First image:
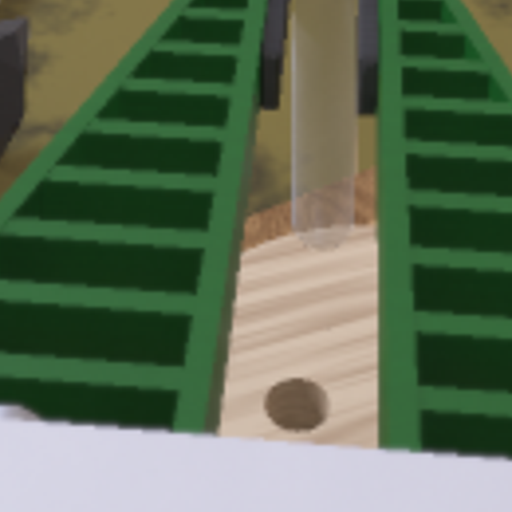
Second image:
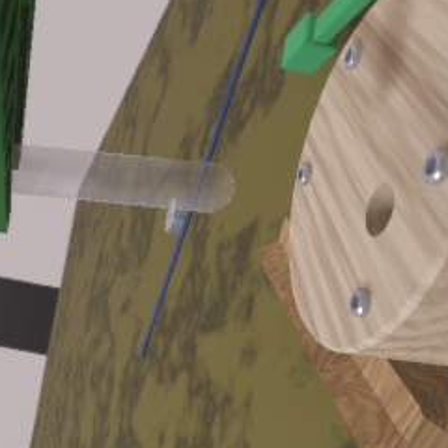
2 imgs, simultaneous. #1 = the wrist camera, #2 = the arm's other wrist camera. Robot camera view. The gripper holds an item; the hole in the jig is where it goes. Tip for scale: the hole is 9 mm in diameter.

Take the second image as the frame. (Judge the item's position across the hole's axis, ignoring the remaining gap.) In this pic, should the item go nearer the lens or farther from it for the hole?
Nearer
